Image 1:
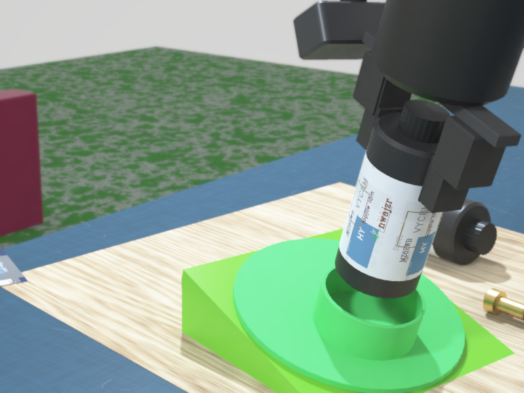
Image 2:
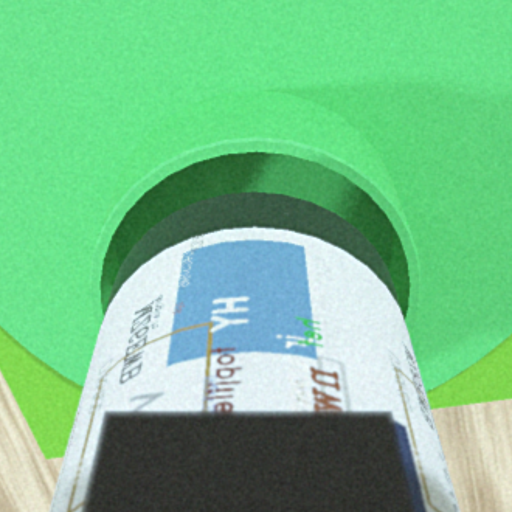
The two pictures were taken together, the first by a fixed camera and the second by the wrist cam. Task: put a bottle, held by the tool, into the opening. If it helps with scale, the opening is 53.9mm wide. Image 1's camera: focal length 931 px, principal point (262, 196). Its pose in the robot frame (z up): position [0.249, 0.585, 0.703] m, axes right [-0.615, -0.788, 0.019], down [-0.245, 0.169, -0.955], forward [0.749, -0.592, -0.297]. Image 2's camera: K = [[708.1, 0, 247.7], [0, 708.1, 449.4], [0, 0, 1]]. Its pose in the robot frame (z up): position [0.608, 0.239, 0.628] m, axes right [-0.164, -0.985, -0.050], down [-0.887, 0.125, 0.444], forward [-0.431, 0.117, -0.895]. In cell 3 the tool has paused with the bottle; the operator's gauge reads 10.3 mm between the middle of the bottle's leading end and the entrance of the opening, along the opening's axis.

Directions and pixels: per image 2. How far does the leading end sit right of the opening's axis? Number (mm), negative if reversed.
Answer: 0
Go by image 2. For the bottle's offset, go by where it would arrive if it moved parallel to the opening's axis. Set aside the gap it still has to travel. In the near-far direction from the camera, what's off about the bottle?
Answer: It's too near the camera.
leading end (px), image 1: (375, 274)
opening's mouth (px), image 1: (374, 292)
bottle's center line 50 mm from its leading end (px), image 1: (400, 195)
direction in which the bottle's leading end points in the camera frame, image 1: [-0.19, 0.84, 0.50]
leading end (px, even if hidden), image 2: (253, 325)
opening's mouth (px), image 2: (254, 307)
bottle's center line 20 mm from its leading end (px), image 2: (253, 404)
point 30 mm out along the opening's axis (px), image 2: (256, 418)
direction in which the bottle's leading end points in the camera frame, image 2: [0.00, -0.68, 0.73]
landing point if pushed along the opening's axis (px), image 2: (252, 292)
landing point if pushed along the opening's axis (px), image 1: (370, 289)
